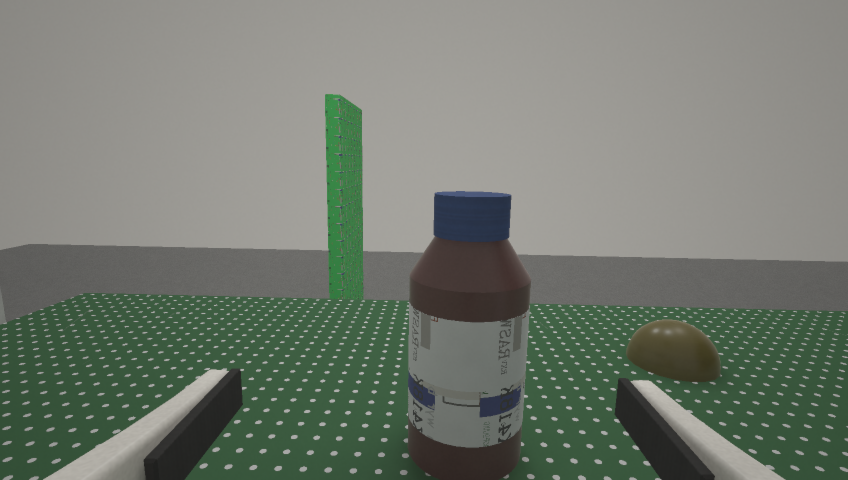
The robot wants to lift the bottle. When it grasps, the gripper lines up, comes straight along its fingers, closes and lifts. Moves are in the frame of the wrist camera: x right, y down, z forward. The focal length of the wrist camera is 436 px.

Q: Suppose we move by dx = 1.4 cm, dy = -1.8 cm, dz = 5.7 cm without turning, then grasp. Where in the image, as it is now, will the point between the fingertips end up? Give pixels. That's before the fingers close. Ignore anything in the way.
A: (464, 287)

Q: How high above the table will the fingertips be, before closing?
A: 6.7 cm

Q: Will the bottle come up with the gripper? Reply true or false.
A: true
